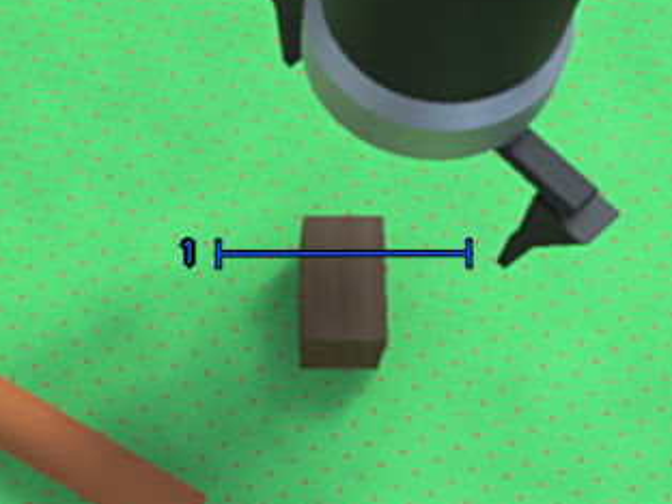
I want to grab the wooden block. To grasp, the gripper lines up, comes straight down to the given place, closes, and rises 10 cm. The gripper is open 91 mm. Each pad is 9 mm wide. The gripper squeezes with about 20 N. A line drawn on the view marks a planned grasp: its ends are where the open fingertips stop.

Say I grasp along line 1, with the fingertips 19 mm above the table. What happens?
It's held firmly, and lifts cleanly.
